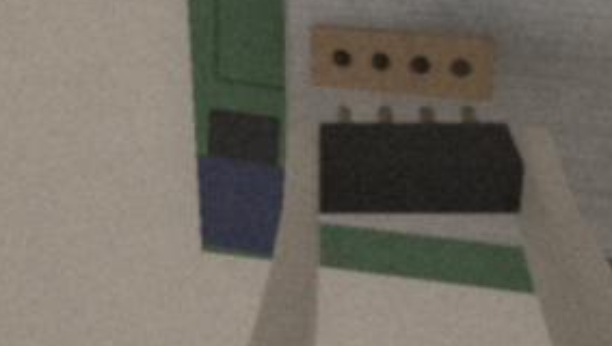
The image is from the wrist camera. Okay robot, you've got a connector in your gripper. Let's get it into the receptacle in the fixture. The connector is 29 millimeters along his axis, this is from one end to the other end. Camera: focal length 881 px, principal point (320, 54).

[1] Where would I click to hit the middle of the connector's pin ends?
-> (405, 112)

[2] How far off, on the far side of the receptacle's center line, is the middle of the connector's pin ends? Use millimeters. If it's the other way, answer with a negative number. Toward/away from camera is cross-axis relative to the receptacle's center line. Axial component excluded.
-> 5

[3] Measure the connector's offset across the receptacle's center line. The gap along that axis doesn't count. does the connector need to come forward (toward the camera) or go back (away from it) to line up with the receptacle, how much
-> forward, 5 mm

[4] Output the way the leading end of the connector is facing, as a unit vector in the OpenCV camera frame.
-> [0.00, -0.38, 0.92]

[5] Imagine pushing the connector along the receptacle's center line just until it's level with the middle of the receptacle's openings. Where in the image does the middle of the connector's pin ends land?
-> (411, 91)

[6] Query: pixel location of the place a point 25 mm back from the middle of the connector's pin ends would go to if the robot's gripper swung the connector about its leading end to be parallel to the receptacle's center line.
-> (386, 175)

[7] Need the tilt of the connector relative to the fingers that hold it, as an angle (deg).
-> 10 degrees

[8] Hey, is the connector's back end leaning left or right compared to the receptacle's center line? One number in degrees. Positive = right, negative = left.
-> 12

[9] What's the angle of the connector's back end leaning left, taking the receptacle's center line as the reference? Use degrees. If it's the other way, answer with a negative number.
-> -12

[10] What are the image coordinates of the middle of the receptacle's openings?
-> (400, 64)
